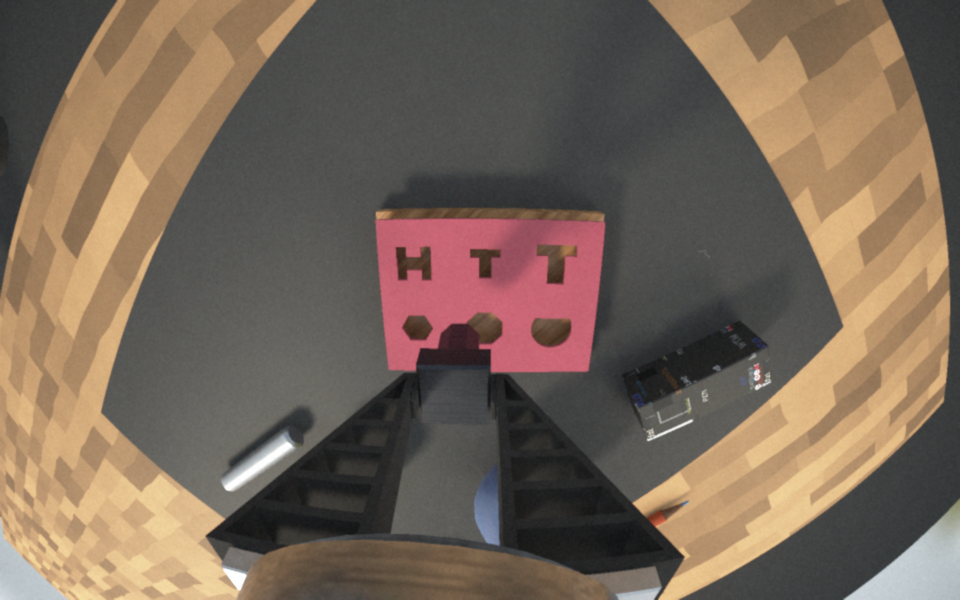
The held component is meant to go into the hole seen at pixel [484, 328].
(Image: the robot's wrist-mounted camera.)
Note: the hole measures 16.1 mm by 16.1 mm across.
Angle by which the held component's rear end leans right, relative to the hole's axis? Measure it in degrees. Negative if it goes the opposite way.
0
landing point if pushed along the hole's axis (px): (462, 319)
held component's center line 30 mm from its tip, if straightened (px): (455, 380)
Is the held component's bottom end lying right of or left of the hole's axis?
left
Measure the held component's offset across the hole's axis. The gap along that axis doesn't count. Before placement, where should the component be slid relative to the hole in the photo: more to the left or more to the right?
It should be slid more to the right.
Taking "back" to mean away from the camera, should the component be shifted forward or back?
back
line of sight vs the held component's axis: 28 deg
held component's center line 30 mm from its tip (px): (455, 381)
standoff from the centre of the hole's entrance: 20.0 mm
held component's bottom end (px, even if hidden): (460, 340)
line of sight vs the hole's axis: 26 deg
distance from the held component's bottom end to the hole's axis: 10.9 mm
